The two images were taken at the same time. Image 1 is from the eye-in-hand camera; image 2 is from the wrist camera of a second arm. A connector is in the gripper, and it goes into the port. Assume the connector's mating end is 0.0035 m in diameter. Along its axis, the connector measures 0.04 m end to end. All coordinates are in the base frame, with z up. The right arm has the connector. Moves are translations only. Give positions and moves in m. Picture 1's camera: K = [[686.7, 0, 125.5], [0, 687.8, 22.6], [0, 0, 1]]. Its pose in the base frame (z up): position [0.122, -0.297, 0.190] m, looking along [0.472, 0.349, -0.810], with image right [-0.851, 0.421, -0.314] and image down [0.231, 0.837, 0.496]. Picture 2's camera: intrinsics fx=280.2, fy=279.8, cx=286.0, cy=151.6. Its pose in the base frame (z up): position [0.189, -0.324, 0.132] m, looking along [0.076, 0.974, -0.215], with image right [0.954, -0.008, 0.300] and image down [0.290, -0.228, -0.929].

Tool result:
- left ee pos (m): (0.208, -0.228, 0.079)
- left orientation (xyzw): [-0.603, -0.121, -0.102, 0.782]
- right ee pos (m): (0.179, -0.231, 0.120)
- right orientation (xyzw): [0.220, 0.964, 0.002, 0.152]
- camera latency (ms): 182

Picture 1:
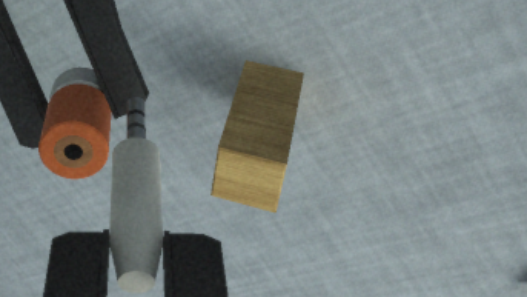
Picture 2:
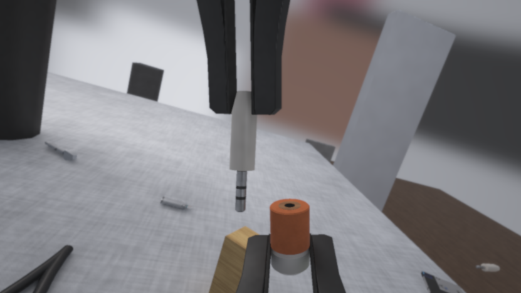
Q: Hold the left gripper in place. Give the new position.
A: (0.208, -0.228, 0.079)

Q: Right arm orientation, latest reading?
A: [0.220, 0.964, 0.002, 0.152]
